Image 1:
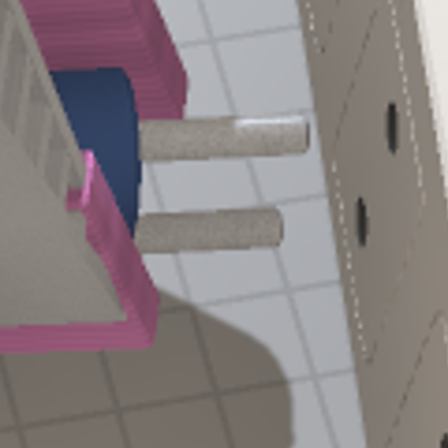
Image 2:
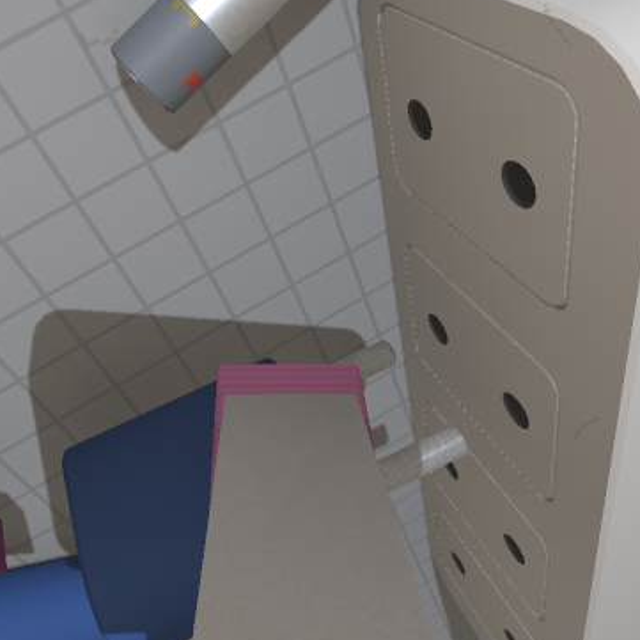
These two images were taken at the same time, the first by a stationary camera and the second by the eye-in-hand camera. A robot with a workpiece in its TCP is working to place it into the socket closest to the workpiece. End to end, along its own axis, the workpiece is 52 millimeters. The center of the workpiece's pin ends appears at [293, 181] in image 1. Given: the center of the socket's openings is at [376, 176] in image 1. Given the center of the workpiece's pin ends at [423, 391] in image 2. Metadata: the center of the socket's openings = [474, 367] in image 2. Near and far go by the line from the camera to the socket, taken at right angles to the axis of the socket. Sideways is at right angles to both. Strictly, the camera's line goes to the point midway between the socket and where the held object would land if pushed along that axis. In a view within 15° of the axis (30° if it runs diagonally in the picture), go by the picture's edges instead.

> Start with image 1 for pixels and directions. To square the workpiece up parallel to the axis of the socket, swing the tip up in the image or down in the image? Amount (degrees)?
0°
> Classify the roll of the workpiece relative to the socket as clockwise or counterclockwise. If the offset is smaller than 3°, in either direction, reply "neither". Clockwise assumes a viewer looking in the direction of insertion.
neither
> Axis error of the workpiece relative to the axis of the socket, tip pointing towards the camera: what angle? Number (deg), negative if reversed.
0
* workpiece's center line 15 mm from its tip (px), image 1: [151, 188]
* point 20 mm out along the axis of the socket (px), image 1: [187, 185]
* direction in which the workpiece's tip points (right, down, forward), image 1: [1.00, -0.05, 0.02]
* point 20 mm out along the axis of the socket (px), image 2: [357, 424]
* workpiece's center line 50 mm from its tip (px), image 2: [110, 542]
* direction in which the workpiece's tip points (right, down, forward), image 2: [0.91, -0.39, 0.15]
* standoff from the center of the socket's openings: 8.8 mm
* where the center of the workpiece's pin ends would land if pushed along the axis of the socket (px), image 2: [473, 366]
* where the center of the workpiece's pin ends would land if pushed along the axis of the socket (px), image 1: [376, 177]
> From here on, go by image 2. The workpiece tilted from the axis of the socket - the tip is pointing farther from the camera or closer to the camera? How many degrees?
0°
